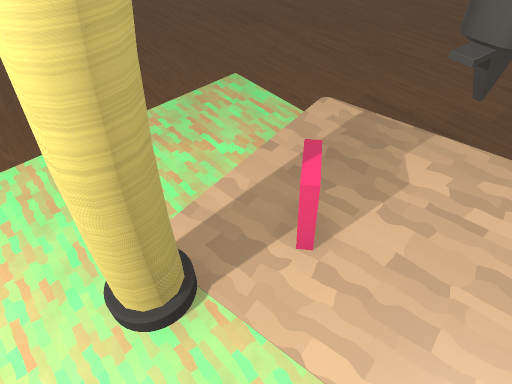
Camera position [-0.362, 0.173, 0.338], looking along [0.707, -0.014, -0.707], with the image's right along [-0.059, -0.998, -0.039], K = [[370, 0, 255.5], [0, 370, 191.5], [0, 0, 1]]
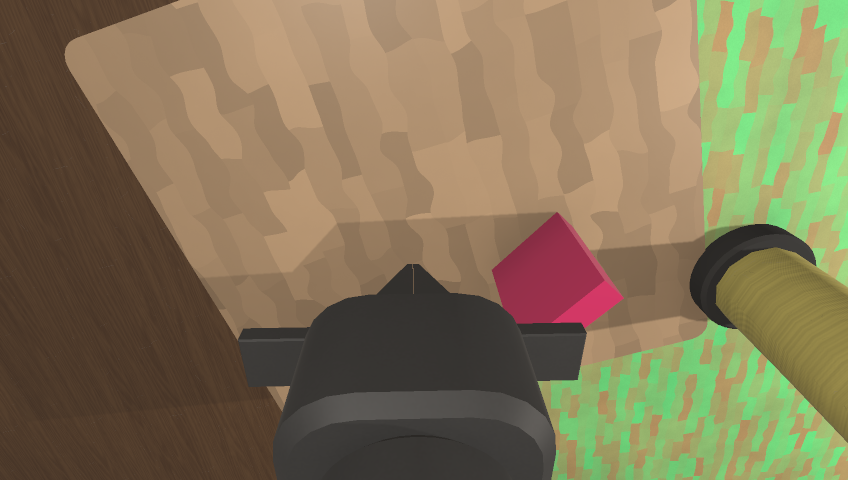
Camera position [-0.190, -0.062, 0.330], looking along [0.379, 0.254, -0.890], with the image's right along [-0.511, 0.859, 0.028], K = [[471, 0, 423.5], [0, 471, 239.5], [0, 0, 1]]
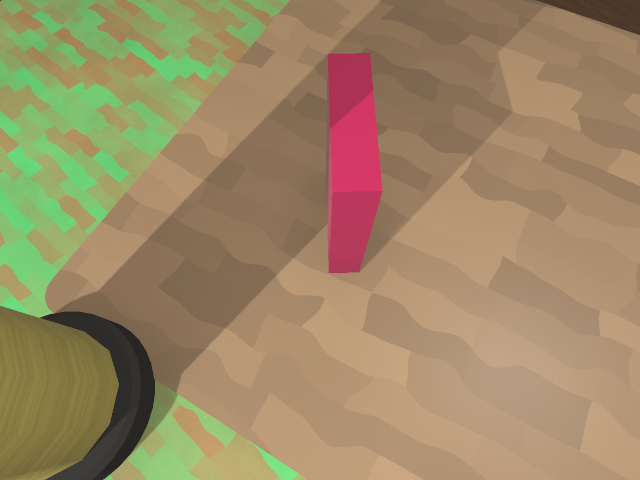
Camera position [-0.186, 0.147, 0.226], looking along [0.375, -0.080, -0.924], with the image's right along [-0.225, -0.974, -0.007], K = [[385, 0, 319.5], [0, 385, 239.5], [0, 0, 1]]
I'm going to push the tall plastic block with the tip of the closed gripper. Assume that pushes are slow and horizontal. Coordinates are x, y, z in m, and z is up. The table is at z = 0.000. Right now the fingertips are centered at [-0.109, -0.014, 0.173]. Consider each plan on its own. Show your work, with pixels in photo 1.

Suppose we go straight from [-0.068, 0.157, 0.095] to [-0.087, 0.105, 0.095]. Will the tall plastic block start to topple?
Center of mass: [308, 196]
Path: [264, 156] to [318, 165]
The push is 0.095 m up, and the edge of the base is 0.011 m past the center of mass.
Tipping takes table friction over about 0.1, and most tables have more.
Answer: Yes

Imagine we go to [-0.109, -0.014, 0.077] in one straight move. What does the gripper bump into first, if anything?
Path of the gripper's tip: [477, 99] to [440, 185]
Height above the table: 0.173 m to 0.077 m
Nothing is in the way.
Answer: Nothing
